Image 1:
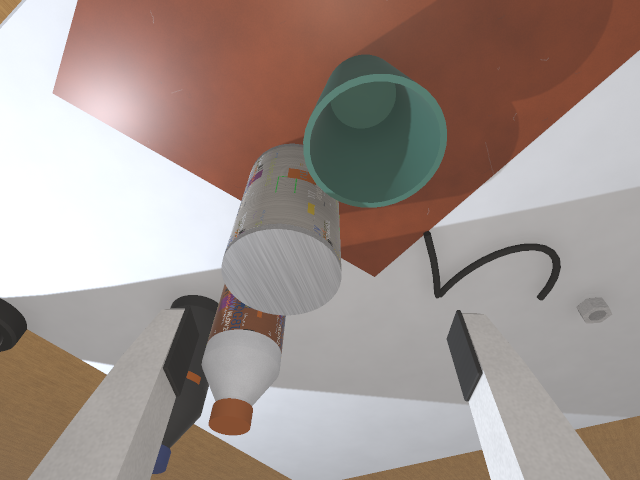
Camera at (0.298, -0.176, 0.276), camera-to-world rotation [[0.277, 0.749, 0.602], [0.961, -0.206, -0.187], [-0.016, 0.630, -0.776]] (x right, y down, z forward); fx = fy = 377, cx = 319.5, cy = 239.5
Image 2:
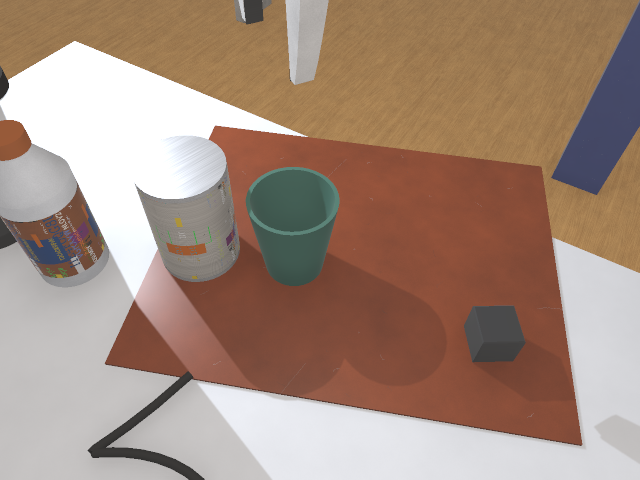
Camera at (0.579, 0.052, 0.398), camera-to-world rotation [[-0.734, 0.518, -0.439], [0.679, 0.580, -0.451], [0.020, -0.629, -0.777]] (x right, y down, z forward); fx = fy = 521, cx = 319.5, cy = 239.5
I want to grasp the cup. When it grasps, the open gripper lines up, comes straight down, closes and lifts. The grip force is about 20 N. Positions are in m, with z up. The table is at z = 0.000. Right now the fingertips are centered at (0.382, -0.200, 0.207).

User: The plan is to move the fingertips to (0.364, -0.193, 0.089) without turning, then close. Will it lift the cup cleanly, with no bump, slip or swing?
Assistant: No.
